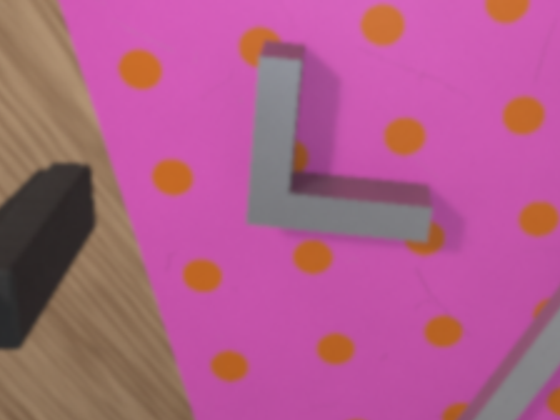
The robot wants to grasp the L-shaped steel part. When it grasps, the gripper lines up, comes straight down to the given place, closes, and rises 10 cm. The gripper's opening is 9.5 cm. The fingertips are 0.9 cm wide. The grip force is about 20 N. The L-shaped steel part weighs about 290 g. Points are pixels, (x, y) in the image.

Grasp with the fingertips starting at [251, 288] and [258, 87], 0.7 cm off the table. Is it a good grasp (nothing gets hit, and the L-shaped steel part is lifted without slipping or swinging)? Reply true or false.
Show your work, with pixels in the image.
Way in: a finger hits the L-shaped steel part at [255, 96].
Answer: false
